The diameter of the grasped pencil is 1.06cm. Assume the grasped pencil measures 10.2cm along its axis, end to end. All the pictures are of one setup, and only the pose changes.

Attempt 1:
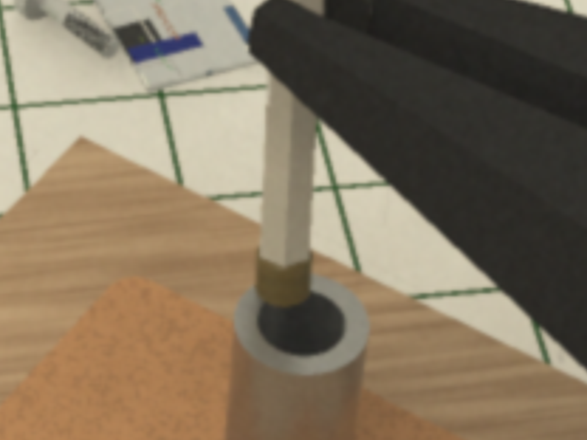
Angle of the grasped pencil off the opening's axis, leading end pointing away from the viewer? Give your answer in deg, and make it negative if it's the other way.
-10
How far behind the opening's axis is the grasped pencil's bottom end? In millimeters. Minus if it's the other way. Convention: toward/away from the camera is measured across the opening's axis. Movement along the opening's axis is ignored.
5.9
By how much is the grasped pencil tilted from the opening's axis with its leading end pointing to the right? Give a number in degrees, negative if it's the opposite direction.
2
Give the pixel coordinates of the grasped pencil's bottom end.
(282, 292)
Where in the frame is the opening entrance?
(301, 322)

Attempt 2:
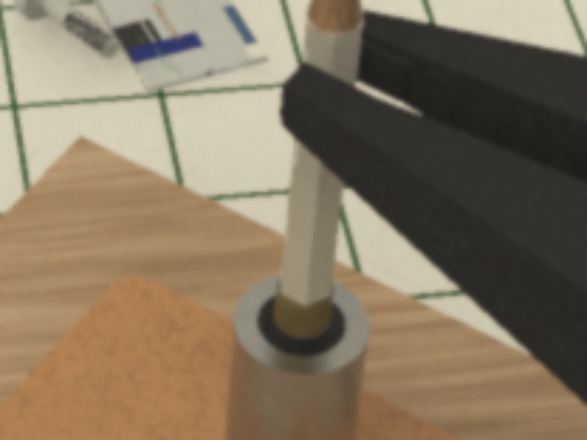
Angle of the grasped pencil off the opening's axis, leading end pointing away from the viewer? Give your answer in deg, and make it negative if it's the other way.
0
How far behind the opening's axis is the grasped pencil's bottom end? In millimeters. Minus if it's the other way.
0.0
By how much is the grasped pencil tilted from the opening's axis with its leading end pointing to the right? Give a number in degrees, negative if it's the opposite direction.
0
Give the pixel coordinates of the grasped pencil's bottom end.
(301, 320)
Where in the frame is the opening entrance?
(301, 322)

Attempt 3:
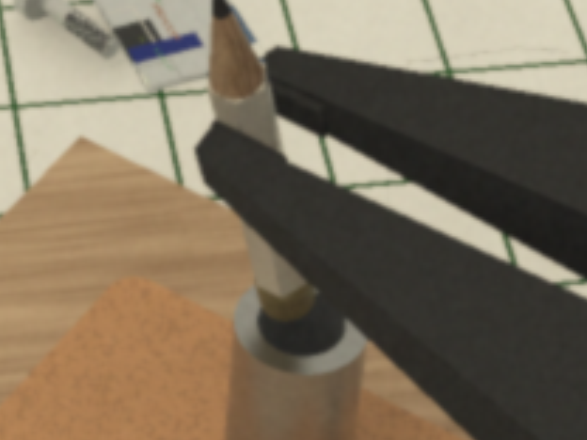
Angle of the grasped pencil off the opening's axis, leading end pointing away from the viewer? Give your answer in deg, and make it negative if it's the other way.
15
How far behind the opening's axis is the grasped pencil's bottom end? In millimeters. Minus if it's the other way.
1.6
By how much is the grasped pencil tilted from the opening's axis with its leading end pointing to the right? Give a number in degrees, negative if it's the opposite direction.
9
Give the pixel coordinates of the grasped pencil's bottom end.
(287, 298)
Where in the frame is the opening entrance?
(301, 322)

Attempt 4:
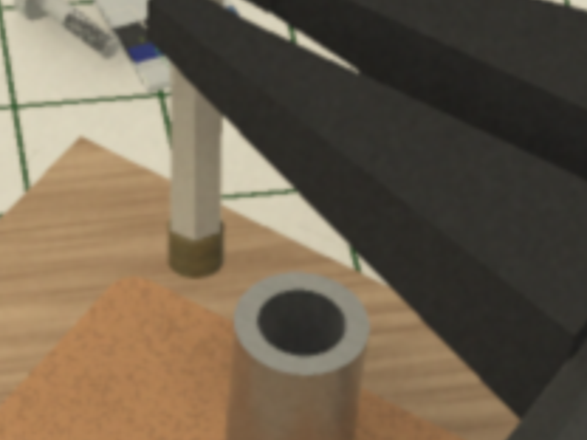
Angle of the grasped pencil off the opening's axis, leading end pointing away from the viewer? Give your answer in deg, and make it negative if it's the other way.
-7
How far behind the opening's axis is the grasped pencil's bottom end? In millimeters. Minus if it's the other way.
5.2
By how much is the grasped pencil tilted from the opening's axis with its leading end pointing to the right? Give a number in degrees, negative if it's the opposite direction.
3
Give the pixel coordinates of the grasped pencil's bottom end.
(195, 264)
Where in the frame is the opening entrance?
(301, 322)

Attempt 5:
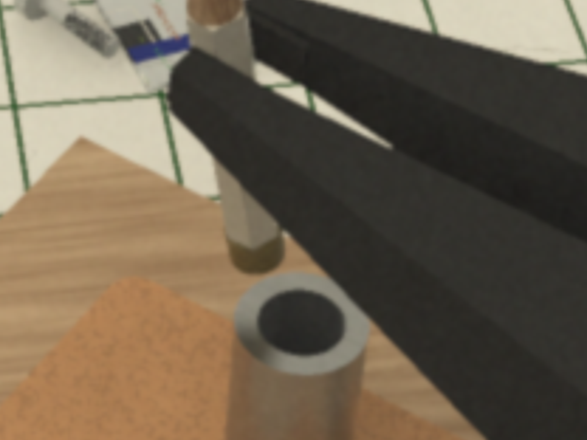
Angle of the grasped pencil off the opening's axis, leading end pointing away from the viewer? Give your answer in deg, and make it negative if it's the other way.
12
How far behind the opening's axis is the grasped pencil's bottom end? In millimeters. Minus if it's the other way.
5.0
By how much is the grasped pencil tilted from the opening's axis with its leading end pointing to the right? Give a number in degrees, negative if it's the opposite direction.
8
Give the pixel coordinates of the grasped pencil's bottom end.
(257, 253)
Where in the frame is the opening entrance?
(301, 322)

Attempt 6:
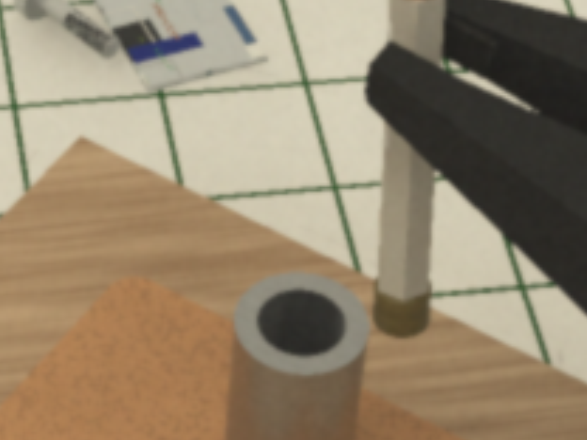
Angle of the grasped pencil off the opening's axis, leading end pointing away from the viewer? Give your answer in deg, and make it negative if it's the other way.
-6
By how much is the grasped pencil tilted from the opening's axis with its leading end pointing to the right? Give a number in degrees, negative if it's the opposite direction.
4
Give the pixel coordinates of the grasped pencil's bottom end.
(401, 322)
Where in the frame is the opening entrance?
(301, 322)

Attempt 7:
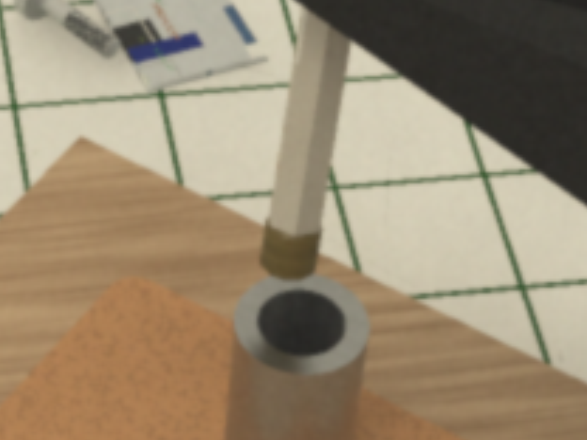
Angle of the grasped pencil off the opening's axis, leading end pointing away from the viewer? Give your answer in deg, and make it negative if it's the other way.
-16
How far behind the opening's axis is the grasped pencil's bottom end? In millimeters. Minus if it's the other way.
2.0
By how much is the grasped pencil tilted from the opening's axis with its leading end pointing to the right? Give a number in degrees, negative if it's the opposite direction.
-3
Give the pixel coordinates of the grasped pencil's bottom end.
(287, 268)
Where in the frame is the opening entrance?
(301, 322)

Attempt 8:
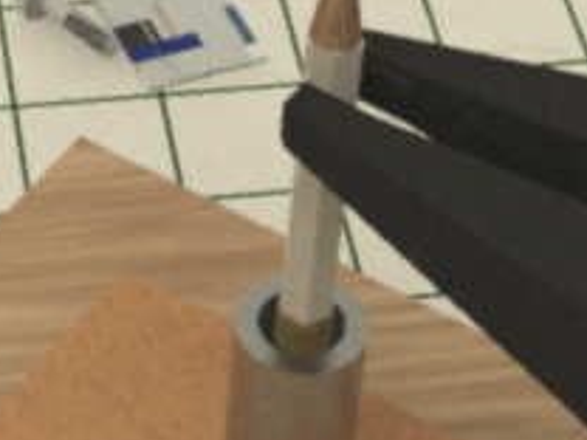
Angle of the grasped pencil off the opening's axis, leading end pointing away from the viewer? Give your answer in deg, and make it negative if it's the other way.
0
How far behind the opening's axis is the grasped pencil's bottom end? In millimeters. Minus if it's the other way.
-4.4
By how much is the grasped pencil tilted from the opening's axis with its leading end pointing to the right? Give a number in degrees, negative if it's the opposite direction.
0
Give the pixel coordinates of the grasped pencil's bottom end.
(302, 339)
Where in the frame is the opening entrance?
(301, 322)
